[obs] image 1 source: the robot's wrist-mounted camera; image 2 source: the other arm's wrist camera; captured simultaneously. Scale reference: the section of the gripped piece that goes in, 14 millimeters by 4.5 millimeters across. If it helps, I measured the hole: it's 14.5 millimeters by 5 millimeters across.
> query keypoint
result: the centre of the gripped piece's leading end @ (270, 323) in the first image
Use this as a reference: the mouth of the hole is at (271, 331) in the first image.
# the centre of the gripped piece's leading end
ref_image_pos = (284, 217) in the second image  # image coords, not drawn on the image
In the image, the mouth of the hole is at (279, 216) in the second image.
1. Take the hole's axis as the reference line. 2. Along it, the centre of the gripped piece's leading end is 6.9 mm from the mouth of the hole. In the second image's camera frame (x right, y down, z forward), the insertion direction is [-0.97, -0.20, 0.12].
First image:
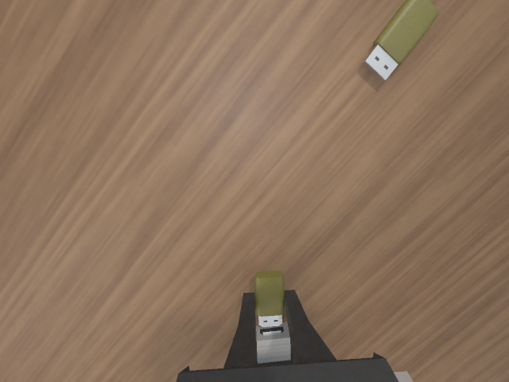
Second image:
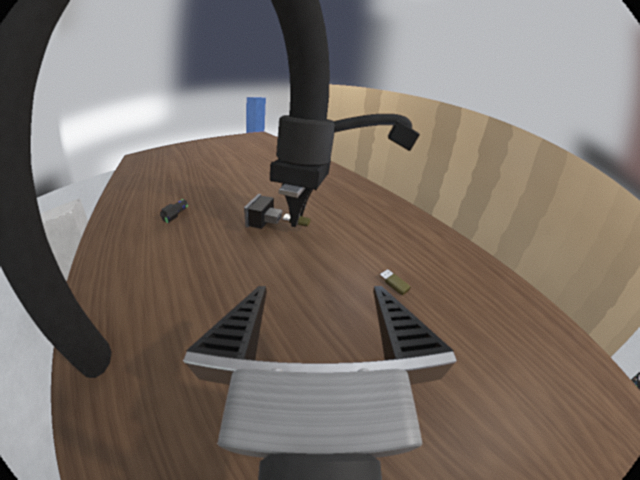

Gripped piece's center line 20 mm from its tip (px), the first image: (269, 296)
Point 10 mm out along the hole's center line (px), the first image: (271, 318)
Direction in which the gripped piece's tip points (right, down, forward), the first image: [0.04, 0.96, 0.29]
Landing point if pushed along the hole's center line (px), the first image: (271, 332)
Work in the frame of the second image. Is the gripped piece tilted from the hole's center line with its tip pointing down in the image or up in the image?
Up
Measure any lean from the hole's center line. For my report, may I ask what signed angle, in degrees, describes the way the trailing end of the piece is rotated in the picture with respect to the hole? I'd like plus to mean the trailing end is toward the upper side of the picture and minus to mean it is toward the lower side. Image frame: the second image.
-2°
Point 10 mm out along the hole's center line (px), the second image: (286, 218)
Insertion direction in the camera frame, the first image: [0.06, 0.95, 0.31]
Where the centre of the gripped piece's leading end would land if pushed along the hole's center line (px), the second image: (279, 216)
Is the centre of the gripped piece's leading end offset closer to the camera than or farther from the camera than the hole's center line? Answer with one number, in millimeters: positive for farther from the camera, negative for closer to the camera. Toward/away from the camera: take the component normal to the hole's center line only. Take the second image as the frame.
0
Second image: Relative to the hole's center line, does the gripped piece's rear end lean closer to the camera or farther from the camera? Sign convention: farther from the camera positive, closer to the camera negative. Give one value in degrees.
0
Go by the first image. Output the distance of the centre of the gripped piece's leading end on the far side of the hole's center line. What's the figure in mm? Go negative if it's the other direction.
-1
